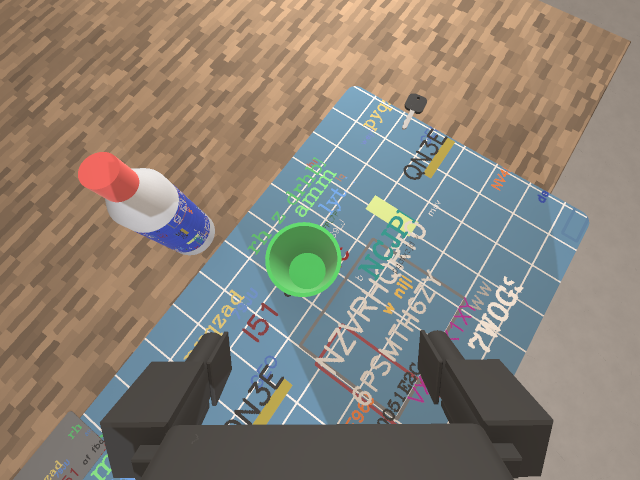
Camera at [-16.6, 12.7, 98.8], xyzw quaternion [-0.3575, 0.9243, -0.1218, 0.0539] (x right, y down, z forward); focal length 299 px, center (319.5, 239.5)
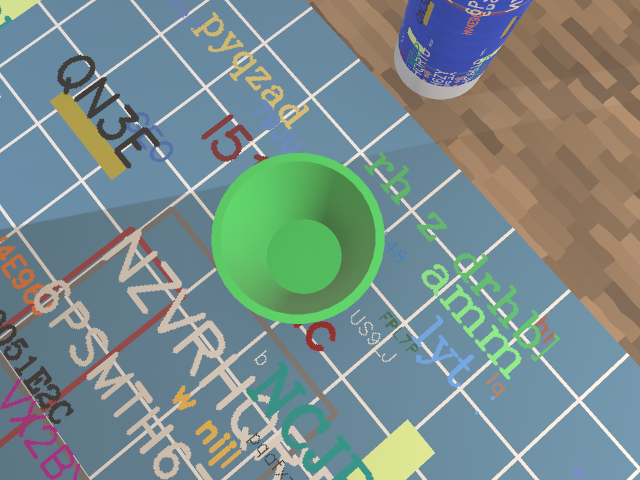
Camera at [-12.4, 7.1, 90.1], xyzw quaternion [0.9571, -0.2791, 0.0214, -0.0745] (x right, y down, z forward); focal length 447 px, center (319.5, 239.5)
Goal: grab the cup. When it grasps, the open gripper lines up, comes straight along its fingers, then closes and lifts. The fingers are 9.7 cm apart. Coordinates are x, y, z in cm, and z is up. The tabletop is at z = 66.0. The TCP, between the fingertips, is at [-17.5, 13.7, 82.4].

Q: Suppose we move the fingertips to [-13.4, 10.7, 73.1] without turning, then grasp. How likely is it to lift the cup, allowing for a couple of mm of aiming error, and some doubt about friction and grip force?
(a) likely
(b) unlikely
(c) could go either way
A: b
